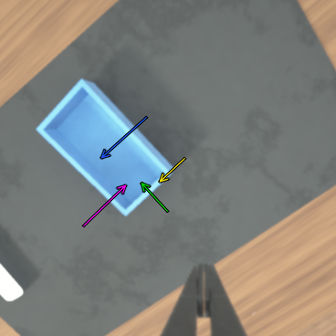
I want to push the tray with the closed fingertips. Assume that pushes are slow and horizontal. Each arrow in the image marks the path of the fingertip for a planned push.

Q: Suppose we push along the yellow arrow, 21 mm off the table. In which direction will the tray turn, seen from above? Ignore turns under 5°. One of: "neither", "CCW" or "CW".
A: CW
